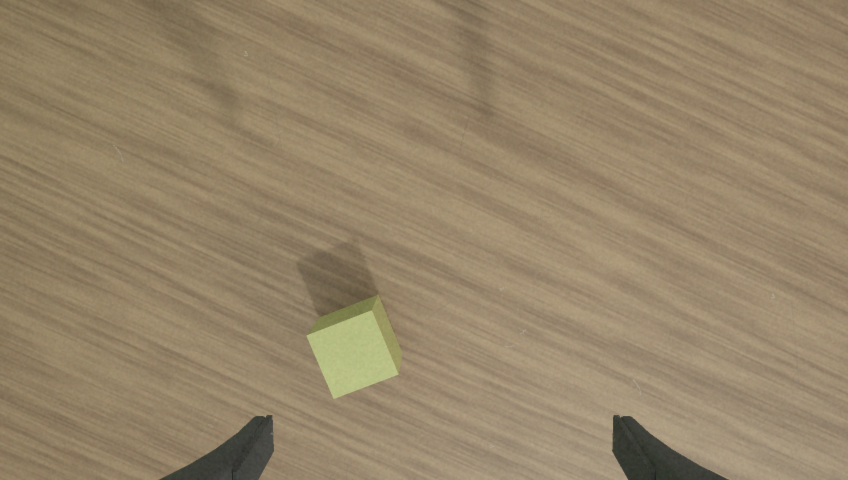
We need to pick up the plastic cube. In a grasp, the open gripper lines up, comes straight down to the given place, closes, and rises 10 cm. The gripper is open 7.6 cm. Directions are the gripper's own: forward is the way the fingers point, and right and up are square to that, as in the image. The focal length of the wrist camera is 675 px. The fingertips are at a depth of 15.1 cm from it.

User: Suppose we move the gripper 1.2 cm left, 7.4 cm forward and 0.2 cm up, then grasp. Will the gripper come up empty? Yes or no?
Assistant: No
